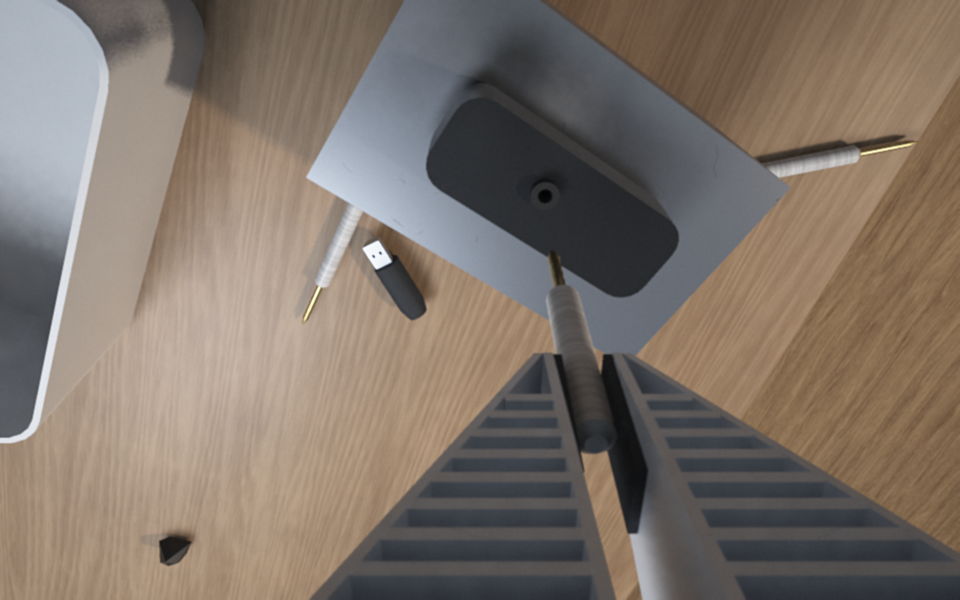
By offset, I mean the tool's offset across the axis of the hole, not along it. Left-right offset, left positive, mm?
2 mm
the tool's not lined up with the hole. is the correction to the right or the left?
to the right
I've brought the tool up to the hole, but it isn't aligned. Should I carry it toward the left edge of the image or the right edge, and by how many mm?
The right edge, 2 mm
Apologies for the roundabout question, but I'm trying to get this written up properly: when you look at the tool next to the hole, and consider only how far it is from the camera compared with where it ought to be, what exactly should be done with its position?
Move it closer to the camera
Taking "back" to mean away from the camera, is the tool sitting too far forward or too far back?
too far back
